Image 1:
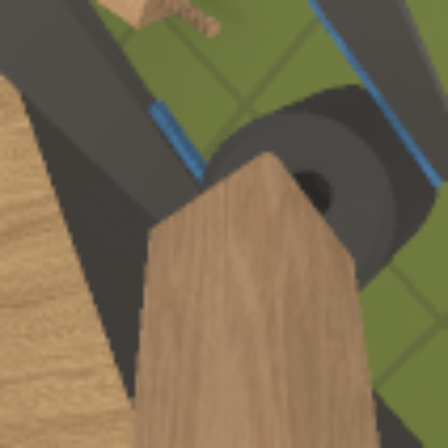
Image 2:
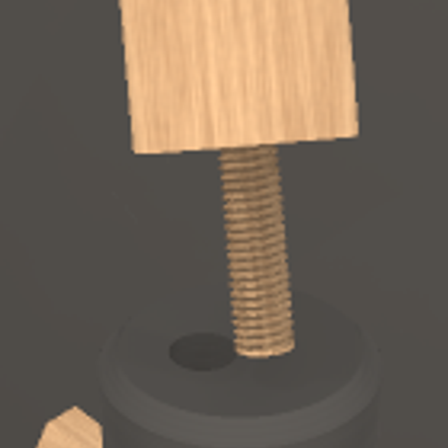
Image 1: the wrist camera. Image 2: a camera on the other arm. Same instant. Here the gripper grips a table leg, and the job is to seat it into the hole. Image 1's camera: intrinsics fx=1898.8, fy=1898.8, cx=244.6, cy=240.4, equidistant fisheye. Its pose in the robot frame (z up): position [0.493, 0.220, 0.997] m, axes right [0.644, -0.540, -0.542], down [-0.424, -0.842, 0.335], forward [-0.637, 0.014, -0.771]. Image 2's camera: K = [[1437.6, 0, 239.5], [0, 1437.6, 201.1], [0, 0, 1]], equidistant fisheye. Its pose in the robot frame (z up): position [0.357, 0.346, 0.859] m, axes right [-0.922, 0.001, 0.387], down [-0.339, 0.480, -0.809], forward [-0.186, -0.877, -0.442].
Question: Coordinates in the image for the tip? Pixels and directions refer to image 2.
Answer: [265, 348]
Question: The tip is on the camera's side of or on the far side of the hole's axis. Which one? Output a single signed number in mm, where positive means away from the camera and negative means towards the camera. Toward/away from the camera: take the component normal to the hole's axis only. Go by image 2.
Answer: -4.6
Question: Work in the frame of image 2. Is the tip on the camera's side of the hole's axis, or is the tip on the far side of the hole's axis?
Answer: camera's side
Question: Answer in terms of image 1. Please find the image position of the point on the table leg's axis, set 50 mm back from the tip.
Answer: [254, 337]
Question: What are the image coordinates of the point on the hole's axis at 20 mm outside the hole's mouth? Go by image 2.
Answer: [200, 176]
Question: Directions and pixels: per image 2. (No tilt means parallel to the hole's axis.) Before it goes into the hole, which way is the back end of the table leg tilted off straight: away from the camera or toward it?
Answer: The back end is tilted 17.7° away from the camera.
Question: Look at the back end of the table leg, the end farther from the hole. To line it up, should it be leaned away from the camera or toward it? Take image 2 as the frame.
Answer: Toward it
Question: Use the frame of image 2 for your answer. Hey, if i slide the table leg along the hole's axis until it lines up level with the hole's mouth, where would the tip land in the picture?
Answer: [264, 376]
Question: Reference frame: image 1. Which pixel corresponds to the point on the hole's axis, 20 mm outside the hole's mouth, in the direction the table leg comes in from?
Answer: [277, 215]
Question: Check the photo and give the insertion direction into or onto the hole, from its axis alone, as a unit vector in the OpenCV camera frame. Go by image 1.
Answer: [0.24, -0.16, 0.96]
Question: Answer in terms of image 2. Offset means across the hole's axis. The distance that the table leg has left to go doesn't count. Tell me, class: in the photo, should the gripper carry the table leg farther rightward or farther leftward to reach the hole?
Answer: It should carry it farther leftward.
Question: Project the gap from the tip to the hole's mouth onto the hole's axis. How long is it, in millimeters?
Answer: 3.4 mm
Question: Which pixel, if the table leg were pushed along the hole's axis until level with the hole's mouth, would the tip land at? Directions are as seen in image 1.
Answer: [256, 190]
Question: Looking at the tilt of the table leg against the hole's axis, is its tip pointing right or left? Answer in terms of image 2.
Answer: right
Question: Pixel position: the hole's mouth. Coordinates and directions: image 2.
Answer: [203, 351]
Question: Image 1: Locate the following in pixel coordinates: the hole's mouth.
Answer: [308, 194]
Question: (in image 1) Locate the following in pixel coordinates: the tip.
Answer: [250, 193]
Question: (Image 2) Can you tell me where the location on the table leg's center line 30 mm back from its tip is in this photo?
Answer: [239, 44]
